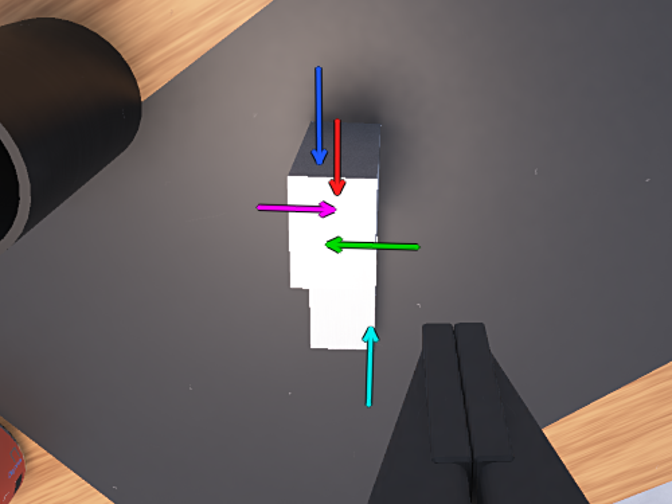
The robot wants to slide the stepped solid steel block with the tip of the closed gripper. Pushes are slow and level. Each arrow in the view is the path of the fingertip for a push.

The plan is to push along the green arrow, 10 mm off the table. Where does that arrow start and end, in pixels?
From (417, 247) to (328, 244)

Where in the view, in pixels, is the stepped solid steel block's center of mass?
(340, 221)

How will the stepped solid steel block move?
It slides, and turns clockwise by about 30° (seen from above).
